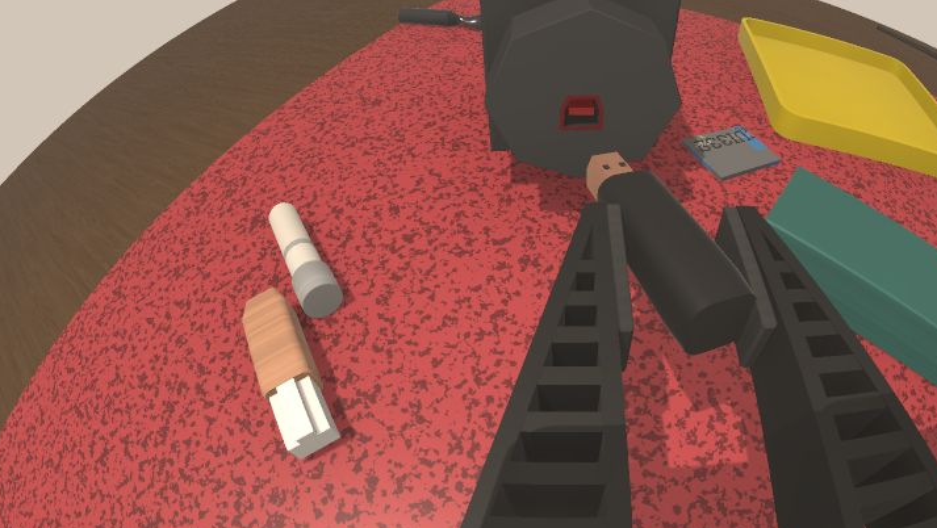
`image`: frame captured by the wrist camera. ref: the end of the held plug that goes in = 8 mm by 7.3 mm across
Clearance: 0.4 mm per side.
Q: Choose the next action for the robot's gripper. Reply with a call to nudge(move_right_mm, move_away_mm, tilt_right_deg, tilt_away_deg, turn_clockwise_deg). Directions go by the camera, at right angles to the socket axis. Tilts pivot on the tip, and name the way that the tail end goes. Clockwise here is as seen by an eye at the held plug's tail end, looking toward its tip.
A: nudge(-2.1, -0.7, -14, 6, 2)

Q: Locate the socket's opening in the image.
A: (581, 113)

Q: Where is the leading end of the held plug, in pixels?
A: (603, 168)

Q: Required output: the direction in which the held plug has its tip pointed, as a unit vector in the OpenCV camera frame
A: [-0.31, -0.63, 0.71]

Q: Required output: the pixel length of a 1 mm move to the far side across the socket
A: 3.3

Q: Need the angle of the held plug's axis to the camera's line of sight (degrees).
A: 36 degrees

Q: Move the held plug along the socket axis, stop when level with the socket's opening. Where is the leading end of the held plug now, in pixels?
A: (590, 113)
